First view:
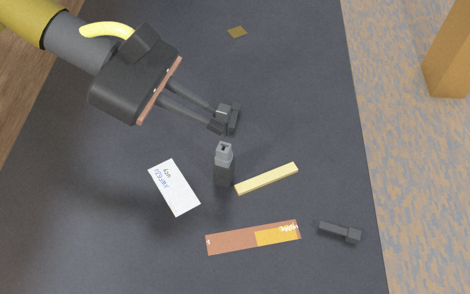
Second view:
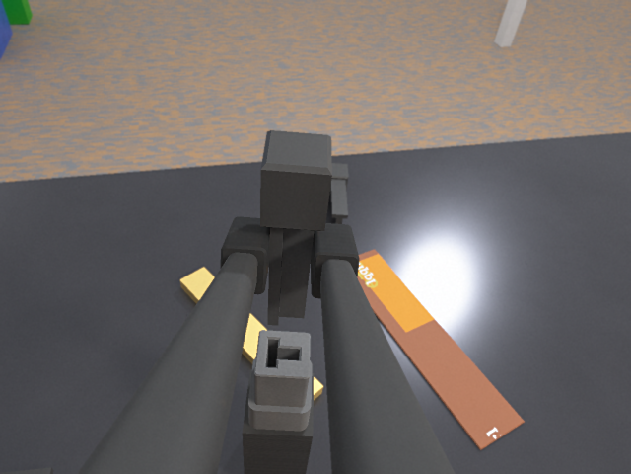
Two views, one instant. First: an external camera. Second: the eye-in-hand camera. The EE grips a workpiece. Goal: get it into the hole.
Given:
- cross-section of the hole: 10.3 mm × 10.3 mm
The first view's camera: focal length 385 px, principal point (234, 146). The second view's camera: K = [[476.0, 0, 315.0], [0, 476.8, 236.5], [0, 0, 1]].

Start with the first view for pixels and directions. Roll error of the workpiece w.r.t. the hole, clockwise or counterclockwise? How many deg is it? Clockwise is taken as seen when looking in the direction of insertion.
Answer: 0°
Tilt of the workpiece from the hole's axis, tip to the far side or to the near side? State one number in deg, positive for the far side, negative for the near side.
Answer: 0
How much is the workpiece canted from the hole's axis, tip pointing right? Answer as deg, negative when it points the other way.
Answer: 0
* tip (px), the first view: (223, 136)
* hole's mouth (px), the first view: (223, 146)
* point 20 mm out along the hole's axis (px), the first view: (223, 137)
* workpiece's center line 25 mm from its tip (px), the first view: (223, 124)
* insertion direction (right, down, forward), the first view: [-0.02, 0.59, 0.81]
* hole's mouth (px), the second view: (283, 352)
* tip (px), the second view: (286, 311)
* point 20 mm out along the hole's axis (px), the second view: (286, 314)
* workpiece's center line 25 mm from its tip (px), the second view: (291, 249)
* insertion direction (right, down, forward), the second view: [-0.09, 0.72, 0.69]
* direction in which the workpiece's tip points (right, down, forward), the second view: [-0.09, 0.72, 0.69]
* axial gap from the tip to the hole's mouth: 0.0214 m
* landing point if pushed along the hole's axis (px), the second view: (283, 352)
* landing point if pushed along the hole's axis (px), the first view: (223, 146)
